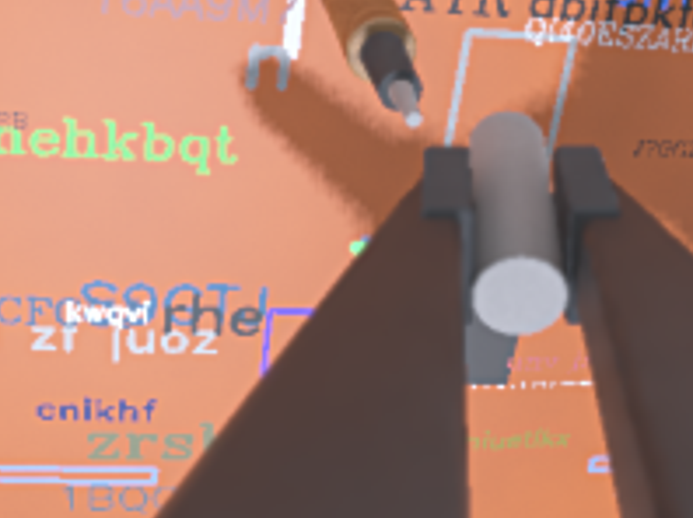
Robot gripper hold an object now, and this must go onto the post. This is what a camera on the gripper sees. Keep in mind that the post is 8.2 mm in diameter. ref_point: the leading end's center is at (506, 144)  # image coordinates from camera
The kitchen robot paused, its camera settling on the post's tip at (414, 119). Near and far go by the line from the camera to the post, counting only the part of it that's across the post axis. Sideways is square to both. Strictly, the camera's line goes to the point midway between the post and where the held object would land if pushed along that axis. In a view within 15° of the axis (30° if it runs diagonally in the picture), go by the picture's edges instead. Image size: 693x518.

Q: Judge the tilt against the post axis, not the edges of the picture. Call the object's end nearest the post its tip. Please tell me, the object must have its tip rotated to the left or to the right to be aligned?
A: To the left.

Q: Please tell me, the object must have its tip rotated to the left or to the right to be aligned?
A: To the left.

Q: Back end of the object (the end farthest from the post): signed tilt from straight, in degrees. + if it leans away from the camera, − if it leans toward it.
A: -7°

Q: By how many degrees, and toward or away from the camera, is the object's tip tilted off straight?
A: 7 degrees, away from the camera.
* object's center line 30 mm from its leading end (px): (516, 252)
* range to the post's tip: 19.1 cm
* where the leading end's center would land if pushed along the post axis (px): (485, 108)
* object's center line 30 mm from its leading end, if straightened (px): (571, 252)
